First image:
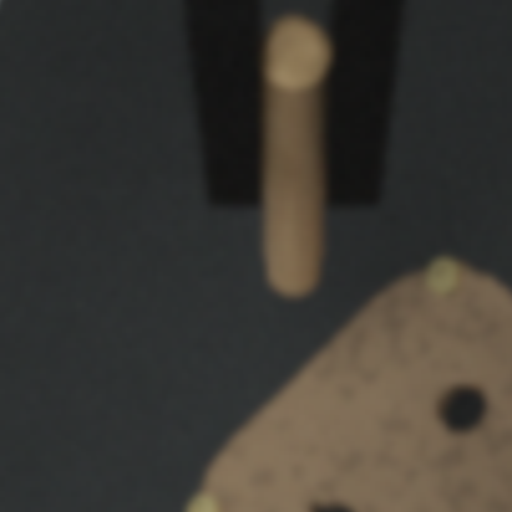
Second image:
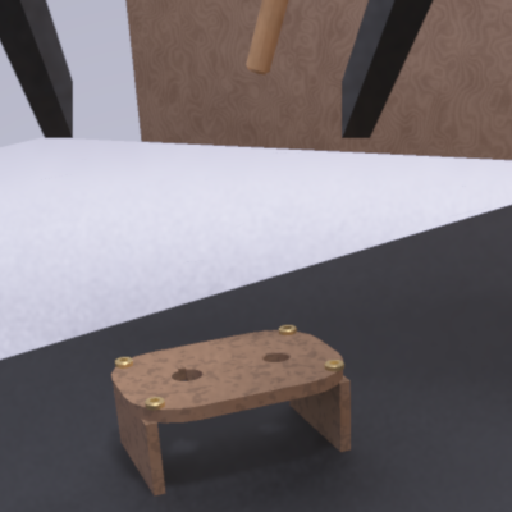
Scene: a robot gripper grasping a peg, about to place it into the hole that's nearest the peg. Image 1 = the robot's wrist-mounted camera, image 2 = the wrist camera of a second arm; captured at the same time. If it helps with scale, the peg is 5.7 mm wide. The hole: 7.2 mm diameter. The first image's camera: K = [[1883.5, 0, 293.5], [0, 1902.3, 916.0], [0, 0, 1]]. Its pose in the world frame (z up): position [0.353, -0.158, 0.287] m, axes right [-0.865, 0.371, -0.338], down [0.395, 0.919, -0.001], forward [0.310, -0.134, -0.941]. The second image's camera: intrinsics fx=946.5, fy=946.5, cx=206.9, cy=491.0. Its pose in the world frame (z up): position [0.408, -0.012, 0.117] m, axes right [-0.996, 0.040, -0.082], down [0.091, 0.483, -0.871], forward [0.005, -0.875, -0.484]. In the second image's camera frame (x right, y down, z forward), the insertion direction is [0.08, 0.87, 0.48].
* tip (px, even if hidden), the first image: (294, 271)
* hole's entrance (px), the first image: (461, 407)
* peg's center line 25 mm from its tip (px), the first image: (294, 181)
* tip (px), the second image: (257, 71)
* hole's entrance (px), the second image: (276, 356)
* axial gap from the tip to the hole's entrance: 71.1 mm
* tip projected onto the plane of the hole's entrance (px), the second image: (272, 361)
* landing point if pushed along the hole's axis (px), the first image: (461, 431)
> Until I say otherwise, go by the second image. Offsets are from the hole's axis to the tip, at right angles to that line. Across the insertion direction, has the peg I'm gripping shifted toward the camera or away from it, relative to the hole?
It has shifted toward the camera.
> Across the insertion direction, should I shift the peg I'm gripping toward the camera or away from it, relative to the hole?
I should shift it away from the camera.
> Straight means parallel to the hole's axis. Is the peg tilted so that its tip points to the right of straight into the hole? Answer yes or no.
no
